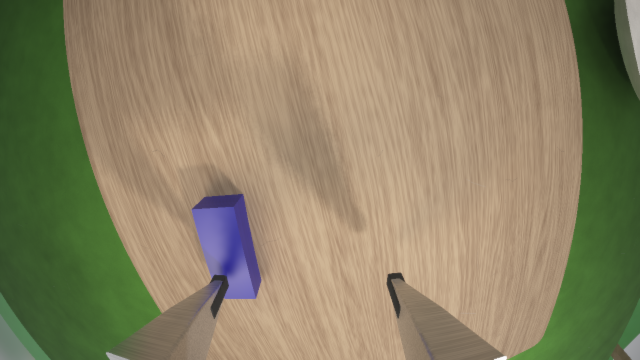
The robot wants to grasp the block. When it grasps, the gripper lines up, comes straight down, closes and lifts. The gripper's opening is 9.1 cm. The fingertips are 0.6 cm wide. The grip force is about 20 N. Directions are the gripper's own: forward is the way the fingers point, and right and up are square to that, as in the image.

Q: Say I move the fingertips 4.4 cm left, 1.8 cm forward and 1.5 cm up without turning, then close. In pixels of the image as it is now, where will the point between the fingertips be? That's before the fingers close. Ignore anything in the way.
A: [234, 243]

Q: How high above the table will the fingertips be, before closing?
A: 0.7 cm

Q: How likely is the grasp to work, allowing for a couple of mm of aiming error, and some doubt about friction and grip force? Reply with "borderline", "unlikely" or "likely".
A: likely

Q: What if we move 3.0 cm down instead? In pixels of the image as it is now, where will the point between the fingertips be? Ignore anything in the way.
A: [308, 319]

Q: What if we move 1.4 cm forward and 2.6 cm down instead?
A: [309, 300]

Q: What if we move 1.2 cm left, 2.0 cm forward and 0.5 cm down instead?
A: [288, 269]
